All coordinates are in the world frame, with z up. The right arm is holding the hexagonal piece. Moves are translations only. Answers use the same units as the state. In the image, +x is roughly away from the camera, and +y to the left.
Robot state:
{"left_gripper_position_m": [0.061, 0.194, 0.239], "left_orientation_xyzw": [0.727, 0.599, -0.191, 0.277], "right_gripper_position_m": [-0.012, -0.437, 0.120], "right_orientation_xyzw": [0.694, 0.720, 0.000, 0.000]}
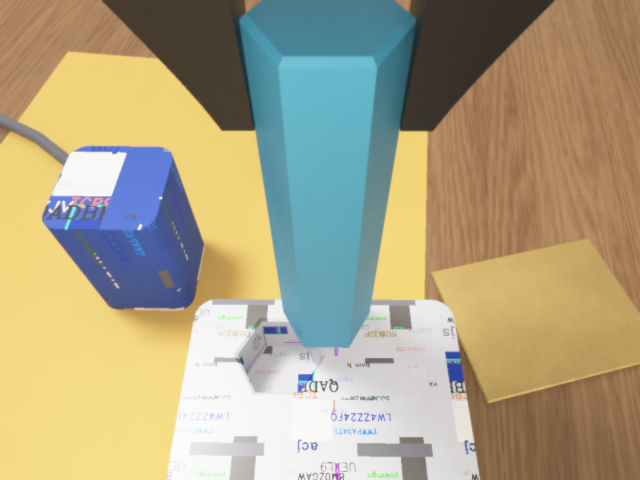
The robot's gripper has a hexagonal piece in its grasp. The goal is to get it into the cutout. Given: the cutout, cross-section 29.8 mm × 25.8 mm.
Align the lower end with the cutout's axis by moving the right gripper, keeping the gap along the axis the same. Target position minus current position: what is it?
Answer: [-0.011, 0.016, 0.000]
